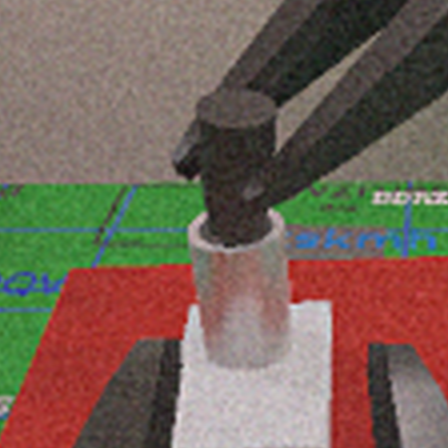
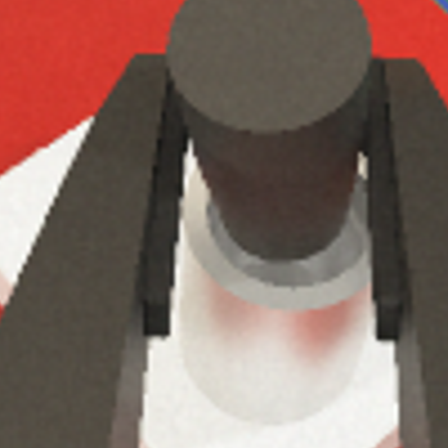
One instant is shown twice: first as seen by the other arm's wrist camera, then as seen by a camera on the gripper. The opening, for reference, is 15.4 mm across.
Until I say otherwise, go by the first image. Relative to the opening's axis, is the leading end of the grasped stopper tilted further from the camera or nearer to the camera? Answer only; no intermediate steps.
Further
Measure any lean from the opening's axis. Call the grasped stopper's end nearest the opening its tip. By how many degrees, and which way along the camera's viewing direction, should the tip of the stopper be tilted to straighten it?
4.3° toward the camera
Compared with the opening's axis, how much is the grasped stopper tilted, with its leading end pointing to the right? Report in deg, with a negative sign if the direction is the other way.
-5.1
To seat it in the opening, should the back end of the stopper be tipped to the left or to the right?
left
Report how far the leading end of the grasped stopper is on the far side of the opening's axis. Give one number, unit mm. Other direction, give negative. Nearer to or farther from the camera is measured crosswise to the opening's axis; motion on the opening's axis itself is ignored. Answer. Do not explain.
-0.7
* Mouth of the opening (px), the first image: (235, 227)
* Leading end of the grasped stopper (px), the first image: (236, 225)
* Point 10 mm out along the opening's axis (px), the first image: (230, 183)
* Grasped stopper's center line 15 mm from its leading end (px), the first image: (236, 160)
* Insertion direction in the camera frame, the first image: [0.06, 0.80, 0.60]
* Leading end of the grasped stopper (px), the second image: (284, 203)
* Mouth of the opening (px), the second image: (291, 210)
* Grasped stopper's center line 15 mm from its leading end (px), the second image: (276, 118)
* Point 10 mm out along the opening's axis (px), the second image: (300, 154)
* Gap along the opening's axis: 0.8 mm
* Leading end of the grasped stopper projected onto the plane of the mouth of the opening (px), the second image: (283, 207)
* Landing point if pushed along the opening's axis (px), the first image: (237, 229)
